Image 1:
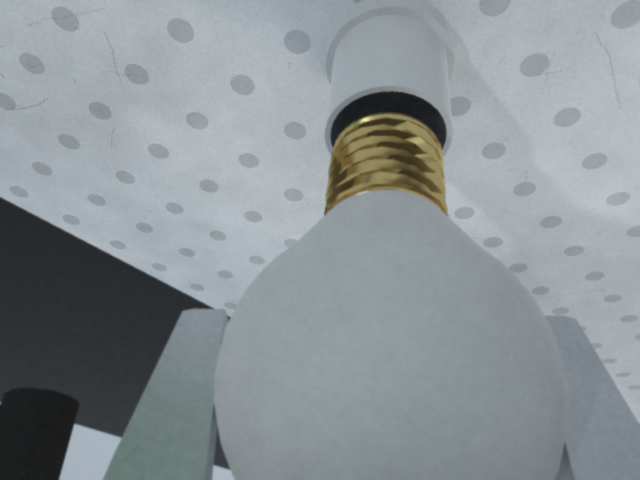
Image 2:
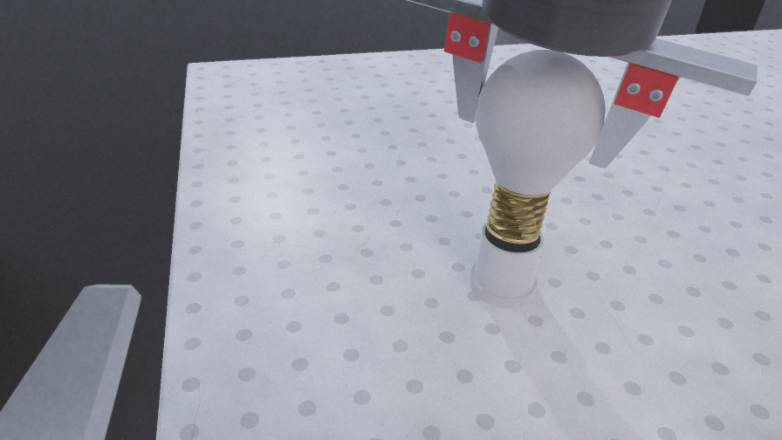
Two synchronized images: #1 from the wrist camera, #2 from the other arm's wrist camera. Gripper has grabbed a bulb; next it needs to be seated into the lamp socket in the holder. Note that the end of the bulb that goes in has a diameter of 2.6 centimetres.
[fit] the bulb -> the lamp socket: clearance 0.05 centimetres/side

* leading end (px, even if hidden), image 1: (385, 156)
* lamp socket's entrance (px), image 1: (387, 138)
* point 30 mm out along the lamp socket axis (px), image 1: (385, 242)
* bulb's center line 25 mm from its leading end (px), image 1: (384, 234)
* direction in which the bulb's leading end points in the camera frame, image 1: [0.11, -0.75, 0.66]
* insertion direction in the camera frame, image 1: [0.10, -0.82, 0.57]
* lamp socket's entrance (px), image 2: (512, 234)
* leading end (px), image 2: (512, 230)
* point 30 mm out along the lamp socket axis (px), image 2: (523, 182)
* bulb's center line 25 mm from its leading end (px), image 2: (523, 183)
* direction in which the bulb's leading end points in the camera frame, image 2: [-0.08, 0.86, 0.50]
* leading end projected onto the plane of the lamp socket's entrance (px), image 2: (511, 237)
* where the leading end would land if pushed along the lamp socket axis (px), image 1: (386, 144)
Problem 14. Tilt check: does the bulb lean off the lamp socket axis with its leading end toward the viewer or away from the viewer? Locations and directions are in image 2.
toward
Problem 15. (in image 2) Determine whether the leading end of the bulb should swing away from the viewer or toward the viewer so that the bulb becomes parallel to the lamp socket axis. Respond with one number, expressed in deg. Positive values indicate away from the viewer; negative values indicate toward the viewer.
7
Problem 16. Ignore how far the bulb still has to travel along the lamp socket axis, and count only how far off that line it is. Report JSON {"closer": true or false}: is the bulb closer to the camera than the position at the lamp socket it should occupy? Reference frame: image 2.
{"closer": true}
